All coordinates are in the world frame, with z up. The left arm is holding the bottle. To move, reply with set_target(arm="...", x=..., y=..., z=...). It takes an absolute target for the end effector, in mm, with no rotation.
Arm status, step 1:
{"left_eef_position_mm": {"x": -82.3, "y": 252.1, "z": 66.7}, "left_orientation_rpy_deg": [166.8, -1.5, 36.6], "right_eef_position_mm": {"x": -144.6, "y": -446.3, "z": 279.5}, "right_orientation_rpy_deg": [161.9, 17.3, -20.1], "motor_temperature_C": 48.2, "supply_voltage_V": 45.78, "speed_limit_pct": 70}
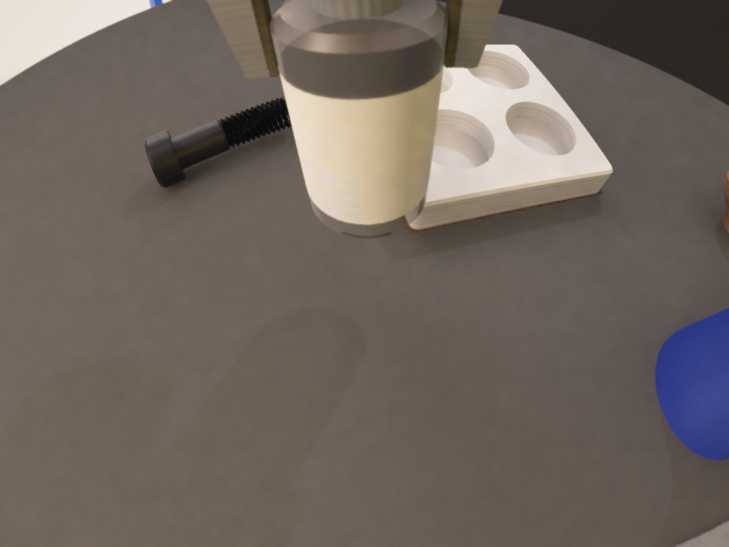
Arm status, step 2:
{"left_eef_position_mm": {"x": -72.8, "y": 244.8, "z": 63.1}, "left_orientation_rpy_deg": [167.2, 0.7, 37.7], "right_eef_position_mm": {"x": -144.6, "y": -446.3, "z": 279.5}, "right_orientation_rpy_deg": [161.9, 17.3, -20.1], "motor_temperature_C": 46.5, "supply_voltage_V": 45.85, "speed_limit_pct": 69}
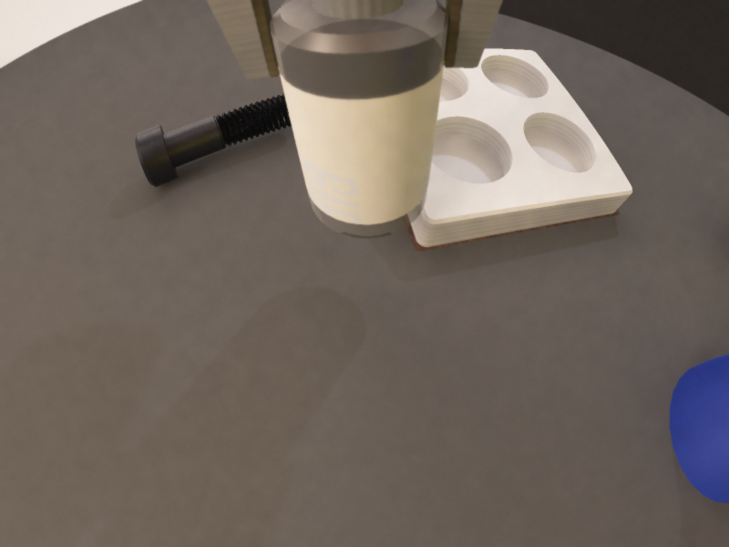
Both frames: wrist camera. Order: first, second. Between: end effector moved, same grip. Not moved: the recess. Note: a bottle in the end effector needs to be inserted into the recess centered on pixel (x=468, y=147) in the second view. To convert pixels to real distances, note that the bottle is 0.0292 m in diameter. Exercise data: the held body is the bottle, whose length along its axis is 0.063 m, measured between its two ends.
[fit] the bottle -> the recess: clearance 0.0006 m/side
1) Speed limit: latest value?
69%
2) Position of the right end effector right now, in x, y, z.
{"x": -144.6, "y": -446.3, "z": 279.5}
